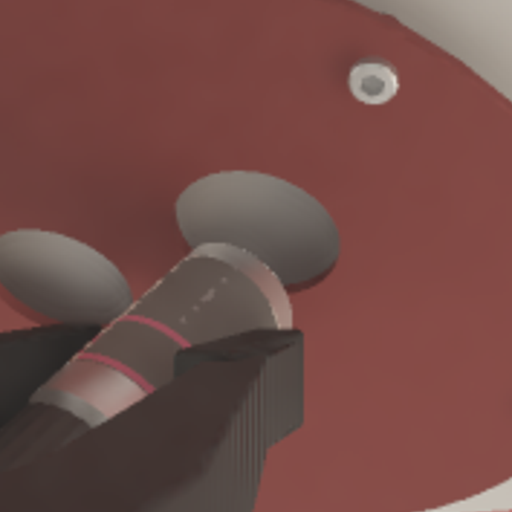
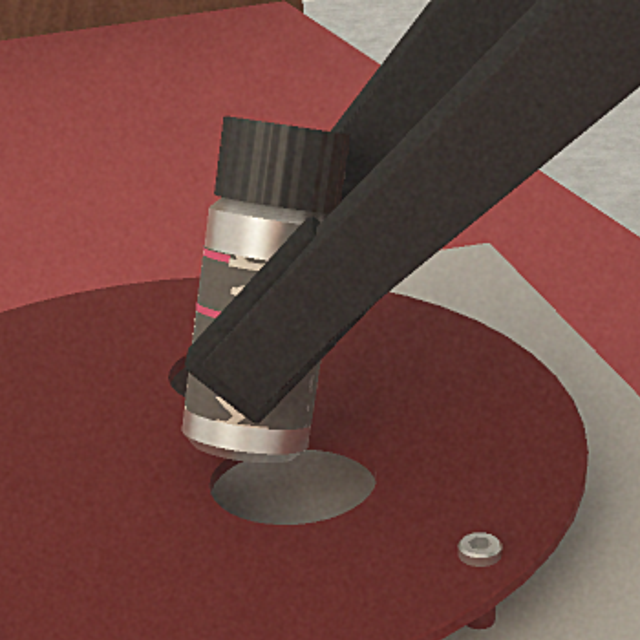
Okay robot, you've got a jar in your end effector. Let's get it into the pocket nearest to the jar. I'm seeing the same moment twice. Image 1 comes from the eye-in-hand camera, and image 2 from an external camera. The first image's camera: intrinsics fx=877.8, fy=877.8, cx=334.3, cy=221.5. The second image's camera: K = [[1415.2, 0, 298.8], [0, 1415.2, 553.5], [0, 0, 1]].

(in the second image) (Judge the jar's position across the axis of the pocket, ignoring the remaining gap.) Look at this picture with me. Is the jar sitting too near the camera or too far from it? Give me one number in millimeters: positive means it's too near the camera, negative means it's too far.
-3.7 mm
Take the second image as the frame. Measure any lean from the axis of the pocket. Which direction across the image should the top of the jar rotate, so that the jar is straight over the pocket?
Left
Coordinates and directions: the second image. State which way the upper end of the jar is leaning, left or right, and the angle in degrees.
Right, 12 degrees
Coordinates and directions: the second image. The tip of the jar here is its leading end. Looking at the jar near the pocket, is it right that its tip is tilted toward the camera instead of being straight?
Yes
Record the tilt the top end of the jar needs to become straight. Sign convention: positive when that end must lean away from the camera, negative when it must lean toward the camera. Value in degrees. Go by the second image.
-17°
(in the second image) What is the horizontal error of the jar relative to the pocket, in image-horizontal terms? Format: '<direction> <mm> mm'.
left 7.8 mm
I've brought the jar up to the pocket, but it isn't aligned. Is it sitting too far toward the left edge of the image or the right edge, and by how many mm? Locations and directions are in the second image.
The left edge, 7.8 mm
